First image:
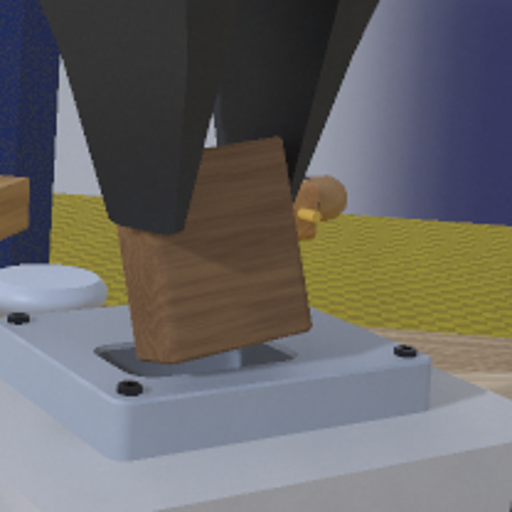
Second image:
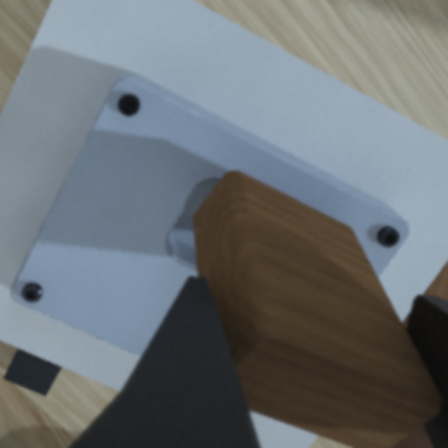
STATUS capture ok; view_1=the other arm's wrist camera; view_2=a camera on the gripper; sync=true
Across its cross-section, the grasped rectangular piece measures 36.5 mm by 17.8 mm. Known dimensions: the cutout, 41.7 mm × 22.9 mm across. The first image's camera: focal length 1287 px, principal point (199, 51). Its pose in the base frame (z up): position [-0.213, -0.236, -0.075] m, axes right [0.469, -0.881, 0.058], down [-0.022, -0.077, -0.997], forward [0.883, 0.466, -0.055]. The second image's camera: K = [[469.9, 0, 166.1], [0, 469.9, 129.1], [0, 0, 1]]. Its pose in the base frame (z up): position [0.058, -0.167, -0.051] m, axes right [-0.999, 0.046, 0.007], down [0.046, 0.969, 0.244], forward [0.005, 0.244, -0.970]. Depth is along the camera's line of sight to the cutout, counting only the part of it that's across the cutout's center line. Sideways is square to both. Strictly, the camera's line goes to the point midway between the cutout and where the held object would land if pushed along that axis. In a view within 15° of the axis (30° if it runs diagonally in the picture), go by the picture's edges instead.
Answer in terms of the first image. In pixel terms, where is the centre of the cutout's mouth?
(196, 352)
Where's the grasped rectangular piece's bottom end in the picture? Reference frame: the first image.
(225, 345)
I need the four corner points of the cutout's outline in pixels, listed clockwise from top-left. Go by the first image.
(89, 348), (246, 330), (303, 357), (139, 378)
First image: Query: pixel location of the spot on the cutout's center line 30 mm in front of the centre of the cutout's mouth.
(204, 218)
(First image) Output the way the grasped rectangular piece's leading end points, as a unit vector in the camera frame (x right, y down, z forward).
[0.16, 0.98, -0.08]
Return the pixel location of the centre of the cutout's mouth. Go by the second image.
(256, 249)
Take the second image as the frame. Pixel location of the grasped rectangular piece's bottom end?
(273, 223)
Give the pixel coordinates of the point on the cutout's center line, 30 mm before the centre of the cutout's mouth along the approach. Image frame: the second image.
(286, 327)
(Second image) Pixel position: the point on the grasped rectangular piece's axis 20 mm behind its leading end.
(293, 289)
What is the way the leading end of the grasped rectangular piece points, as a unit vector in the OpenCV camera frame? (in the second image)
[0.00, -0.48, 0.88]
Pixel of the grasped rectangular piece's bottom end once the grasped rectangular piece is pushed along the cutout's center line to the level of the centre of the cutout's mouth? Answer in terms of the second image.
(269, 216)
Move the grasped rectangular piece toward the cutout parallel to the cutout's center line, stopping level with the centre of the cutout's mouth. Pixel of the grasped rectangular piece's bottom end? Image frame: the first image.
(224, 363)
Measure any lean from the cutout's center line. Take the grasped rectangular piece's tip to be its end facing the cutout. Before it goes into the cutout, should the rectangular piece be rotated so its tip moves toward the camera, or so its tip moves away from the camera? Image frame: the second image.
It should be rotated so its tip moves away from the camera.
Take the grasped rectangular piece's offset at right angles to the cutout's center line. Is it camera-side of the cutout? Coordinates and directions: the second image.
Yes.
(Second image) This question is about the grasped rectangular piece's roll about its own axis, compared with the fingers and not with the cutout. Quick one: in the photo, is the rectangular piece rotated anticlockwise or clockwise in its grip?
It's rotated clockwise in its grip.
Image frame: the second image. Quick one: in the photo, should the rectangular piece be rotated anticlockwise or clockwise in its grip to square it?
It should be rotated anticlockwise in its grip.
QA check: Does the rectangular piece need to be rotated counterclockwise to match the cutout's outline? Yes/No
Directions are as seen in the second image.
Yes
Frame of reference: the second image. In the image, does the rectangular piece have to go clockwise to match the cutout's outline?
No.
